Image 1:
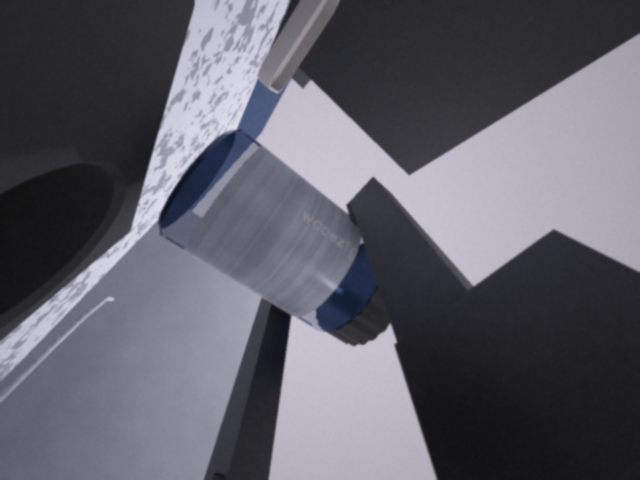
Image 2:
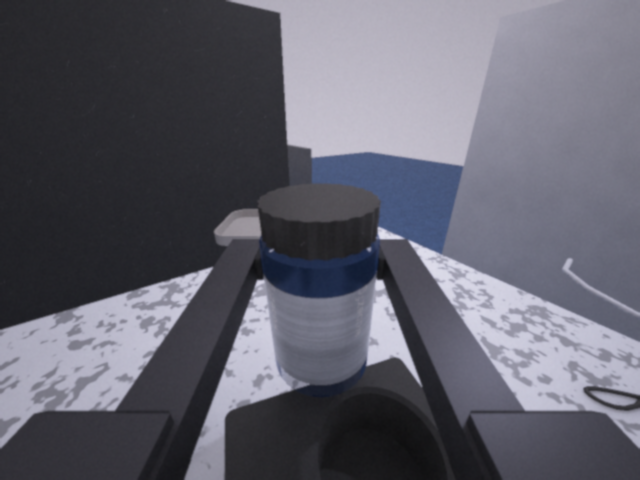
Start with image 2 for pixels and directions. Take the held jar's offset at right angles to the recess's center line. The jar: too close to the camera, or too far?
Too far
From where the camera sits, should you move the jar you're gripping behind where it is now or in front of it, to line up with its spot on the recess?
In front
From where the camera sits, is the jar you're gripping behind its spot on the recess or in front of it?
Behind
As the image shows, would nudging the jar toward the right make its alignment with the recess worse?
No
